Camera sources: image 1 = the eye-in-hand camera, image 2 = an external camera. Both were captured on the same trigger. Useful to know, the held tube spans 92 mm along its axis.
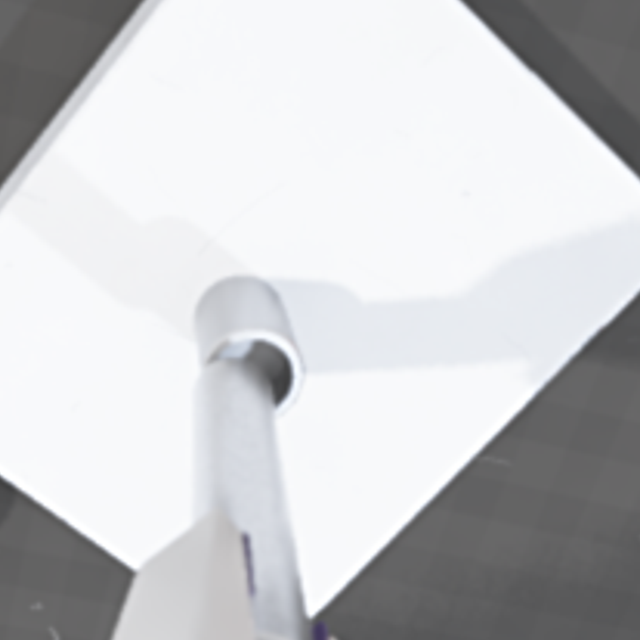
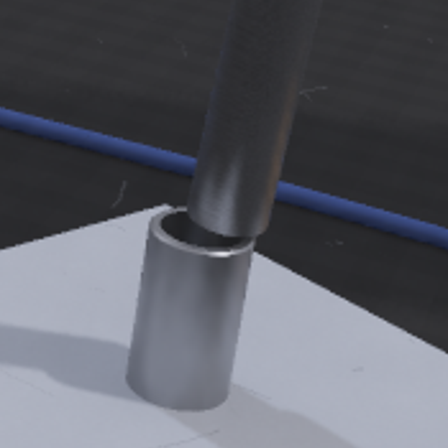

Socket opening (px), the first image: (253, 378)
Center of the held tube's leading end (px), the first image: (231, 397)
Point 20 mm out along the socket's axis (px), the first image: (265, 429)
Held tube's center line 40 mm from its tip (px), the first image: (239, 493)
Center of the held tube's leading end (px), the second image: (227, 215)
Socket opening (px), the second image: (202, 229)
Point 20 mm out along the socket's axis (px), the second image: (222, 106)
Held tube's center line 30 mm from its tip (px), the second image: (268, 36)
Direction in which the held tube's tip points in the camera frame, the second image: [-0.16, 0.92, 0.36]
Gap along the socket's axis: 1.8 mm
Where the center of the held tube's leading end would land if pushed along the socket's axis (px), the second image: (225, 226)
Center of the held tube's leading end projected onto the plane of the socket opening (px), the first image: (231, 392)
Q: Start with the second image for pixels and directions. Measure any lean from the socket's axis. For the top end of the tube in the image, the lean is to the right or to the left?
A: right
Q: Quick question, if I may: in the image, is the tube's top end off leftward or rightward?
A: It is off 3.0° rightward.
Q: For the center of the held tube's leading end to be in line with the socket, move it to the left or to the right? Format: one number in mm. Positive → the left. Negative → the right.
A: 3.4
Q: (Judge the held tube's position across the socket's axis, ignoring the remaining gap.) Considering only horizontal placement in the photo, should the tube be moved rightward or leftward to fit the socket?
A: It should be moved leftward.
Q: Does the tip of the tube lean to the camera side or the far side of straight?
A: It leans to the far side, by 4.2°.
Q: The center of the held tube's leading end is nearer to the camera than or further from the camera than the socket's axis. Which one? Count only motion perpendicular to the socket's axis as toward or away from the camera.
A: Further
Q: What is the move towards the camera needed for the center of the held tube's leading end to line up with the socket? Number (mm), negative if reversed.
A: 2.4
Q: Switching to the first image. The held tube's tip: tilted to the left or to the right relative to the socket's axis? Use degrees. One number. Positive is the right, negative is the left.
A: 1.9
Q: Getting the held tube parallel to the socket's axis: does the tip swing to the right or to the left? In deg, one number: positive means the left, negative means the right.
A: 1.9
